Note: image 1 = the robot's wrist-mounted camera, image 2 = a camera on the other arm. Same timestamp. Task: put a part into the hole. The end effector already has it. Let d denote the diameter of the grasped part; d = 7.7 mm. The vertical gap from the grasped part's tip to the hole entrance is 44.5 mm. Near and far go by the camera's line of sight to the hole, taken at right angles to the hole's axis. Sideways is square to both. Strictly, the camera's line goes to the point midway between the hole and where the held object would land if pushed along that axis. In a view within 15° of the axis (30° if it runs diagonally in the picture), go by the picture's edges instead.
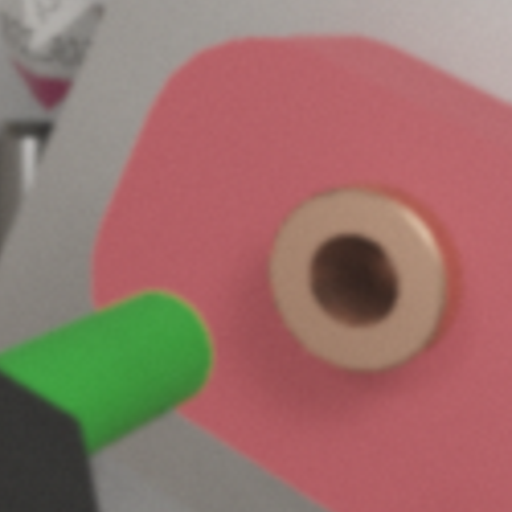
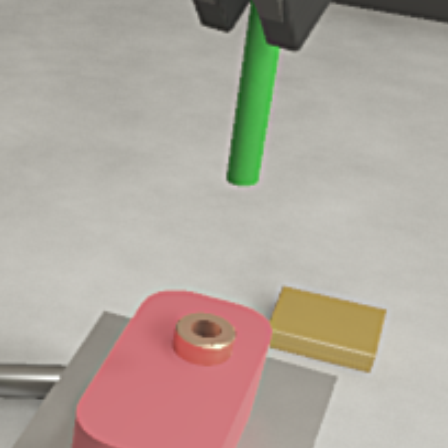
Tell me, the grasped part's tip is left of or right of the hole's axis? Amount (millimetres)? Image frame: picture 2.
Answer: Right, 0.4 mm

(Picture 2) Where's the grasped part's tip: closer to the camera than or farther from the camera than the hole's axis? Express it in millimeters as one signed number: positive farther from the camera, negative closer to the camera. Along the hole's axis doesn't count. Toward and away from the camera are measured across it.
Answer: 1.0

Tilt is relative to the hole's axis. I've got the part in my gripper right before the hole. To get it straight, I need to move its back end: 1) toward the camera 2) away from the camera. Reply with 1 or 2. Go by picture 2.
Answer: 1

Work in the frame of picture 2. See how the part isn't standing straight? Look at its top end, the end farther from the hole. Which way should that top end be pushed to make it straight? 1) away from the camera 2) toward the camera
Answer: 2

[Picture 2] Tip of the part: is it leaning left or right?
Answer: Right.
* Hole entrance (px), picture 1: (353, 280)
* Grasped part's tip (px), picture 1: (160, 348)
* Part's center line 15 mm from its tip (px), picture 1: (60, 397)
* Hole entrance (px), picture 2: (206, 328)
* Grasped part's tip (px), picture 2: (242, 179)
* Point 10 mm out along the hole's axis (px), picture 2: (213, 298)
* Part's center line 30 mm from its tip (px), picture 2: (260, 56)
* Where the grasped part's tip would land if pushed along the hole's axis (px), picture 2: (208, 327)
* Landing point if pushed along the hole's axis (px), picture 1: (344, 271)

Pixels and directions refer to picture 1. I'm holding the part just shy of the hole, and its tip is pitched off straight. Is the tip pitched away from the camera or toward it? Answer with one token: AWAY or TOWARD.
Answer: TOWARD

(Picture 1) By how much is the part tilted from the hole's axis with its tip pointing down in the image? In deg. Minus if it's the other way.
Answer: -1
